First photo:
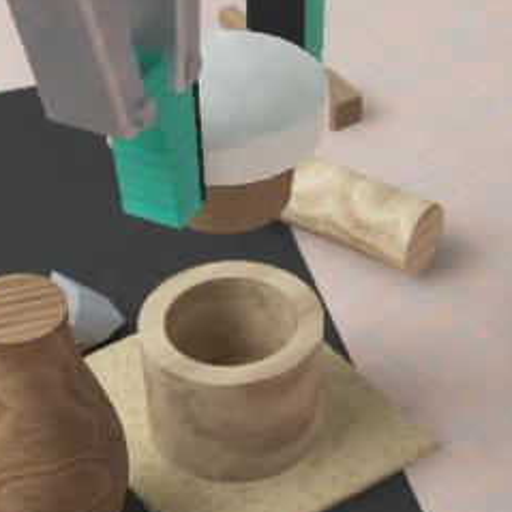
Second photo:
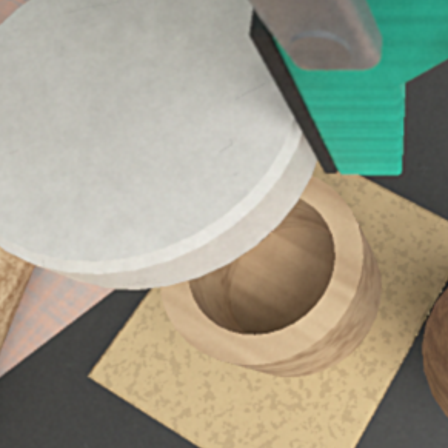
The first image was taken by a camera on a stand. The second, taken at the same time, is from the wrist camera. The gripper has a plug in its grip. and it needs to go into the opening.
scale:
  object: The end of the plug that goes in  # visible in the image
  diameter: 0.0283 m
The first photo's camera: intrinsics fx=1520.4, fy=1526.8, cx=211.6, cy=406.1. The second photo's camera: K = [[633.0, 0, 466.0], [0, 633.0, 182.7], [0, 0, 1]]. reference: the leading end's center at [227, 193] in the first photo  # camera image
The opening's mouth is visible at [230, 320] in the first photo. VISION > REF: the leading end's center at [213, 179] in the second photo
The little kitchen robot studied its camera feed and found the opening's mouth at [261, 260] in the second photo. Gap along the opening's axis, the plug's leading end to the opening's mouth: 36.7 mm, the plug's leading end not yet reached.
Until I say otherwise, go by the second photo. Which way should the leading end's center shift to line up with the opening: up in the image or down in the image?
down
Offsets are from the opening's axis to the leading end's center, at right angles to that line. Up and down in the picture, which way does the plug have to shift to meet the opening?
Down
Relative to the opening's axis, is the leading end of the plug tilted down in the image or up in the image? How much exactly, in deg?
0 degrees
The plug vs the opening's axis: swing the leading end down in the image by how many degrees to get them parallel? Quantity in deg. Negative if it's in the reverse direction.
0
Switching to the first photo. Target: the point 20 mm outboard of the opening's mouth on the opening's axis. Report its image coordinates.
[226, 247]
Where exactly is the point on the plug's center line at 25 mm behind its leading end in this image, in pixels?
[221, 84]
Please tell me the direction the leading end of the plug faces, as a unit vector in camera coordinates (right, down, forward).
[0.05, 0.71, 0.70]
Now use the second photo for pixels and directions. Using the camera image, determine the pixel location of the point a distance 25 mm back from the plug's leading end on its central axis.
[128, 95]
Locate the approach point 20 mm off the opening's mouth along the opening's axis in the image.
[226, 231]
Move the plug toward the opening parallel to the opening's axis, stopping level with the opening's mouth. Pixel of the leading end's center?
[281, 246]
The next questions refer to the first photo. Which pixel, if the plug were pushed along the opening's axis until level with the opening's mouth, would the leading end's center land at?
[234, 333]
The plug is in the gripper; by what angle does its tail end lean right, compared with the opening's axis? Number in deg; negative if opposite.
0
